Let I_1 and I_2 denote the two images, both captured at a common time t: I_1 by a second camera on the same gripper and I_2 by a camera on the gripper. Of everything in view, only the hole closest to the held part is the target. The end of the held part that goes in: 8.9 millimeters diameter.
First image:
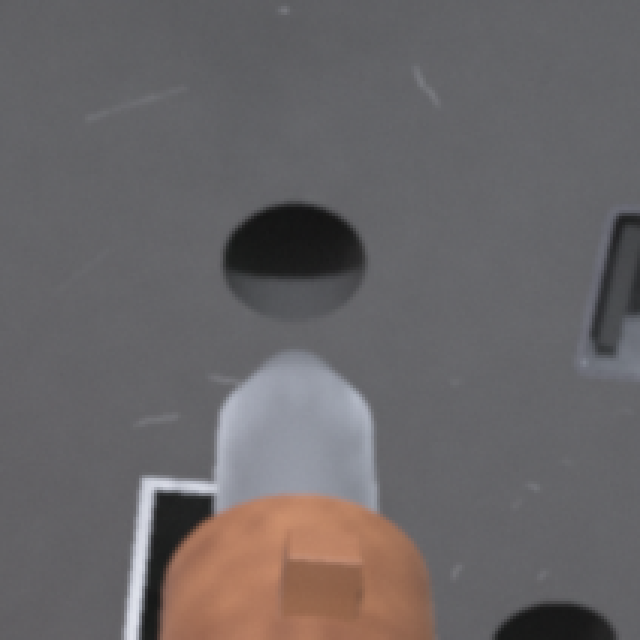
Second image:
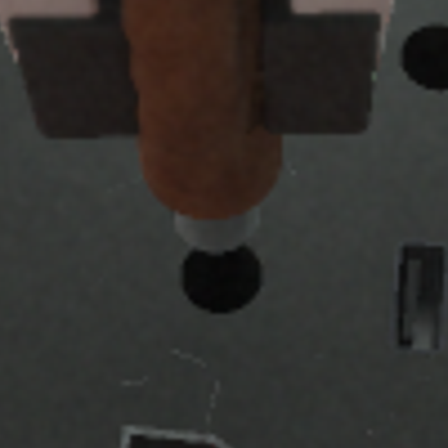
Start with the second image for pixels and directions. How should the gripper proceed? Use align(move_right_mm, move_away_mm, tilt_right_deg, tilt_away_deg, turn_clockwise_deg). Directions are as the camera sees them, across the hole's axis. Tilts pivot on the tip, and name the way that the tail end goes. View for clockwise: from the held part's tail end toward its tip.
align(0.1, 0.0, 0, 0, 0)
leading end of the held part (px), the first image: (294, 380)
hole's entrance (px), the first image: (294, 263)
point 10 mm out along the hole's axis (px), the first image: (295, 360)
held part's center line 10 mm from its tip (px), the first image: (296, 495)
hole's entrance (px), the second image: (221, 275)
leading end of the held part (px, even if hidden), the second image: (217, 231)
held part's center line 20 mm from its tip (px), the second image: (210, 144)
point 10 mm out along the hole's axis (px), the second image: (218, 238)
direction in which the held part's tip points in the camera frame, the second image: [0.00, 0.45, 0.89]
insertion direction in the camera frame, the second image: [0.00, 0.45, 0.89]
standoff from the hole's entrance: 11.9 mm
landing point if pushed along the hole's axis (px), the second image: (221, 275)
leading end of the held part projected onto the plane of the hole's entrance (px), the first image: (293, 263)
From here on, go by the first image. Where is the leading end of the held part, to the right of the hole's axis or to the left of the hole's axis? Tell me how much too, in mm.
0.1 mm left
